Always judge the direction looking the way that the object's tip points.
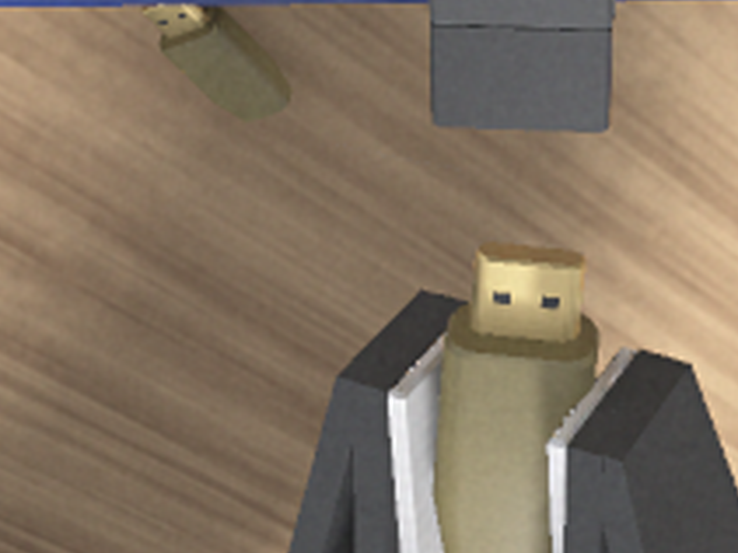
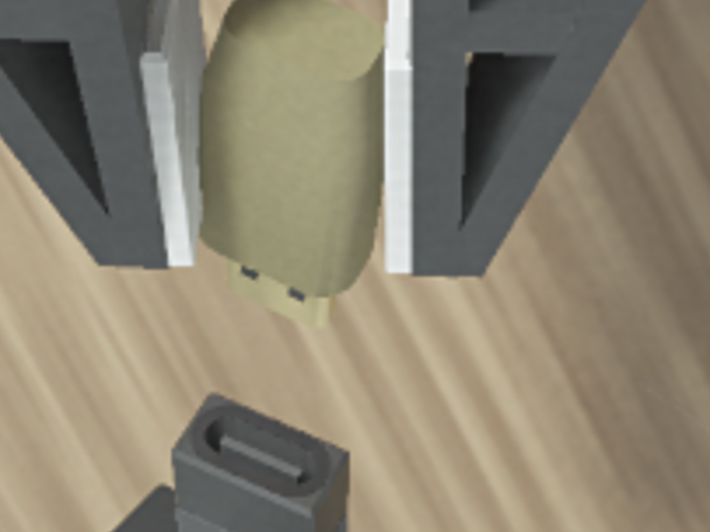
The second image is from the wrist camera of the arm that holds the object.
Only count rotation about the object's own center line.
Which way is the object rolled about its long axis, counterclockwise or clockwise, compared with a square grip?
clockwise
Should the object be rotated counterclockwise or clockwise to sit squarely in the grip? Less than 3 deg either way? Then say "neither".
counterclockwise
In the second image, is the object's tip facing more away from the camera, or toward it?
away
